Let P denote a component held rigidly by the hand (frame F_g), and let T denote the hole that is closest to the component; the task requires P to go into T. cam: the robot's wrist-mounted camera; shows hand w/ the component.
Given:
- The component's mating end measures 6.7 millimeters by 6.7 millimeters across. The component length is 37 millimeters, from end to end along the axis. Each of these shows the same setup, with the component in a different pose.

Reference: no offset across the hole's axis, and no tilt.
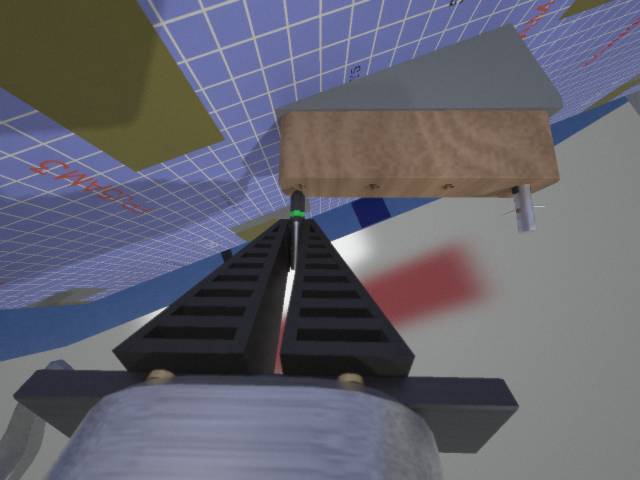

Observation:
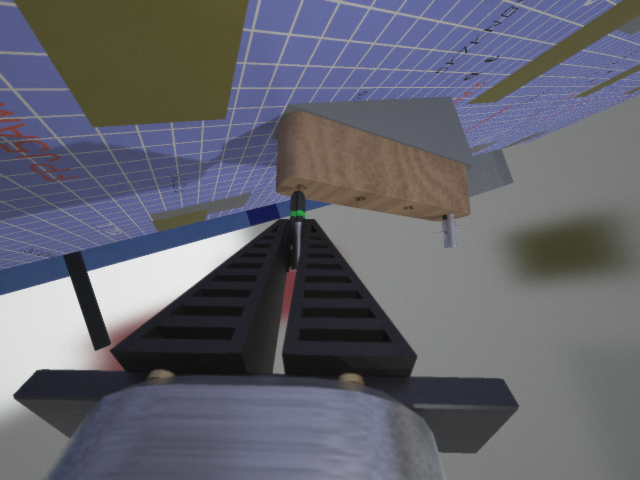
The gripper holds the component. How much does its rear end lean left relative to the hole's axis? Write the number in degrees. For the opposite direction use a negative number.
0

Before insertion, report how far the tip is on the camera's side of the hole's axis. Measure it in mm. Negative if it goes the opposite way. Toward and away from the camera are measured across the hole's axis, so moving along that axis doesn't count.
0

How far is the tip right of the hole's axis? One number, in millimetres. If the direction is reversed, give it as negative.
0
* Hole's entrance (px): (298, 187)
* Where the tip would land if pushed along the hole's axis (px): (298, 187)
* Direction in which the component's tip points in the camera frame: [0.01, -0.98, 0.19]
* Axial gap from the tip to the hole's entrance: 2 mm

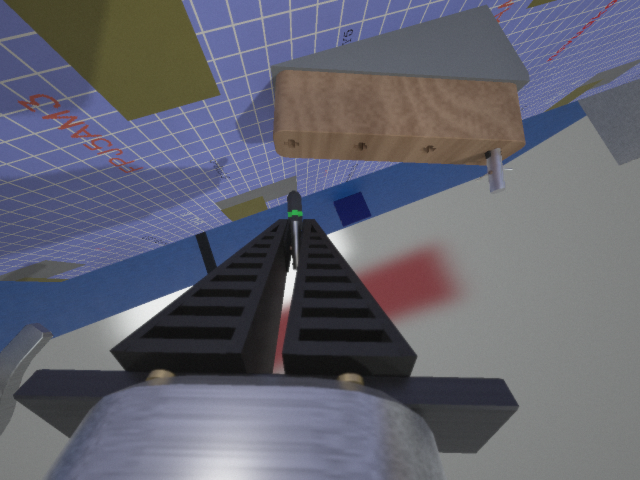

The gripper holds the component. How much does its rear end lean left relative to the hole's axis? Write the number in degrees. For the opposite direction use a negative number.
-4

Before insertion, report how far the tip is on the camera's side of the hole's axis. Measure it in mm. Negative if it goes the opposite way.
0

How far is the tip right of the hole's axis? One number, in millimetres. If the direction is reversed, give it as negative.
2
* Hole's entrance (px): (291, 143)
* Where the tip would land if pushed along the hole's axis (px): (295, 143)
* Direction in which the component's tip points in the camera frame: [-0.07, -0.97, 0.23]
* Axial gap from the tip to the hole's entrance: 26 mm

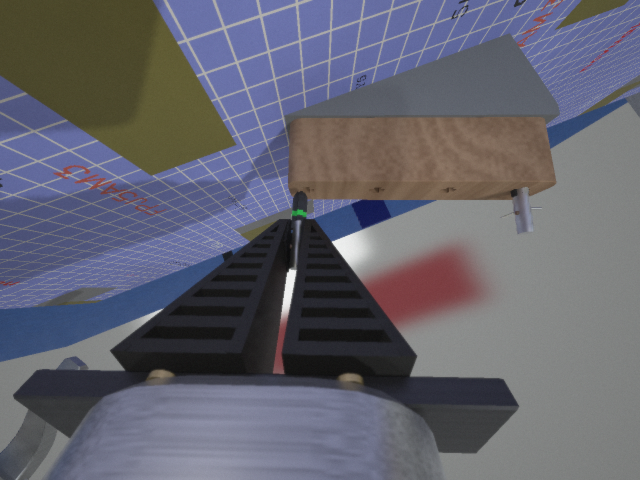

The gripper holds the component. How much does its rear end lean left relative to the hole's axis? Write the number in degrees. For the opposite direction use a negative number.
3

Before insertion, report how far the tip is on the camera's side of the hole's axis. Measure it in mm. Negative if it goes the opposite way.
3

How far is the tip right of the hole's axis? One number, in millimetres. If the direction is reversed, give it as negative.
-3
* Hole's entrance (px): (306, 190)
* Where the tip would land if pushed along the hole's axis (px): (301, 187)
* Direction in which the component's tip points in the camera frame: [0.05, -0.96, 0.28]
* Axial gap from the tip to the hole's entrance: 3 mm

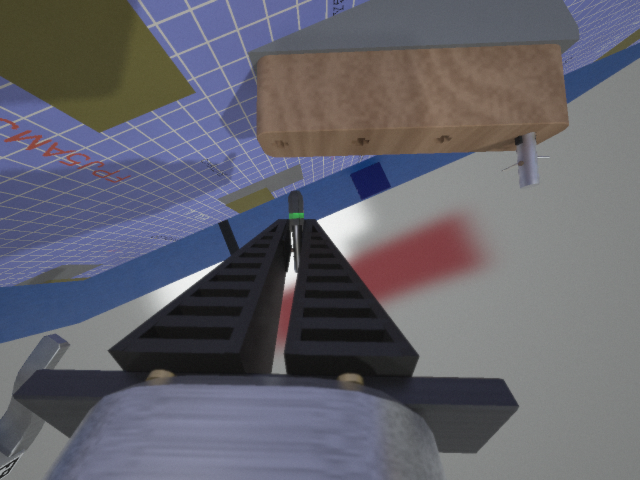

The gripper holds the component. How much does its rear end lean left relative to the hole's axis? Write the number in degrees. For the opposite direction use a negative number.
-3

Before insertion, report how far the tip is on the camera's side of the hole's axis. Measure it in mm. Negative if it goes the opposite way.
-7

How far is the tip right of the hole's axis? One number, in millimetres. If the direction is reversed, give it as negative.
7
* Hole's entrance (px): (279, 144)
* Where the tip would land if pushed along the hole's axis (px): (294, 151)
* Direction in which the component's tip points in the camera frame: [-0.05, -1.00, -0.03]
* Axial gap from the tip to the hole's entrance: 19 mm
